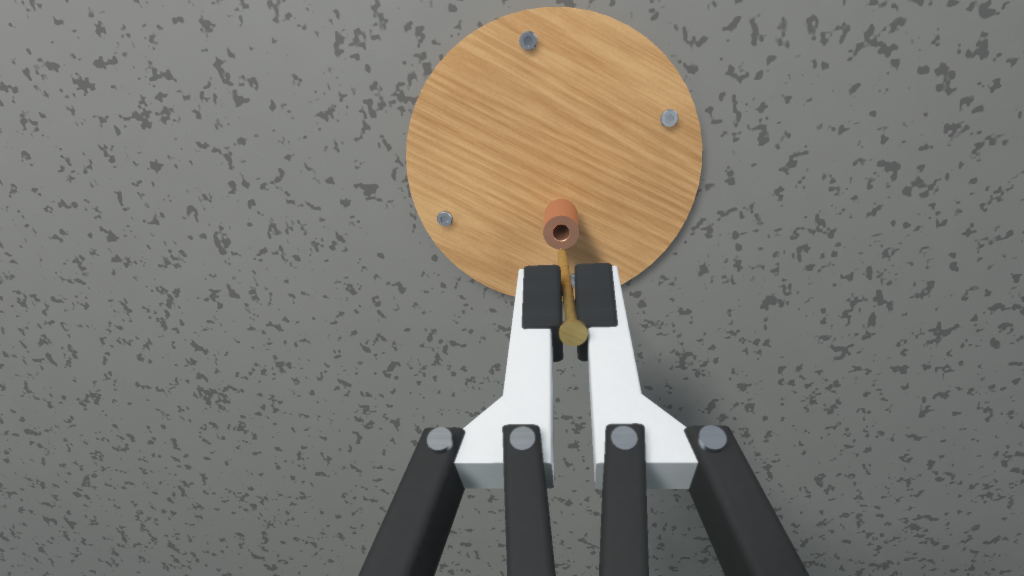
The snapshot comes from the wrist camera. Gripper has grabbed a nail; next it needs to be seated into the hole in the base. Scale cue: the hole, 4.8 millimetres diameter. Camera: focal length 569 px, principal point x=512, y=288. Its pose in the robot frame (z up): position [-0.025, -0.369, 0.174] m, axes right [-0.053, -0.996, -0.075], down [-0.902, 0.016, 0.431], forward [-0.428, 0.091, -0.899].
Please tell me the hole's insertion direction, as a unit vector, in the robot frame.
[0.00, 0.00, -1.00]
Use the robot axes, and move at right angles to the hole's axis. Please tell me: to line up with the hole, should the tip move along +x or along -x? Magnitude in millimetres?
1 mm +x
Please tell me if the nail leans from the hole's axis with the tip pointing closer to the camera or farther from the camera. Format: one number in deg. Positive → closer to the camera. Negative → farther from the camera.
1
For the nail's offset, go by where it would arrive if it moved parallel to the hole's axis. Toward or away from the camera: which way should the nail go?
Toward the camera
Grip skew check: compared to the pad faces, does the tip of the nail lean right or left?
Left
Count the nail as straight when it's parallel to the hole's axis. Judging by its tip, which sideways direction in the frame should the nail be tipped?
Right
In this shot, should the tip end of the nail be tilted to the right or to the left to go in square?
It should be tilted to the right.
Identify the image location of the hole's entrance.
x=561, y=232
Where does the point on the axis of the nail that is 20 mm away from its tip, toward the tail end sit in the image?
x=565, y=280
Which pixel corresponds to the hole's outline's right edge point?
x=569, y=232
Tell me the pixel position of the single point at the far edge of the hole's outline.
x=561, y=240
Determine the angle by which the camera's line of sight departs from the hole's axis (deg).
20
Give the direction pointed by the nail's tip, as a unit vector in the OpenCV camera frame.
[0.02, -0.45, 0.89]
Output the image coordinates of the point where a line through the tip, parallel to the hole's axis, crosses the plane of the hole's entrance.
x=561, y=237
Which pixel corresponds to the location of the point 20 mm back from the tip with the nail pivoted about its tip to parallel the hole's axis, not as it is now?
x=561, y=279
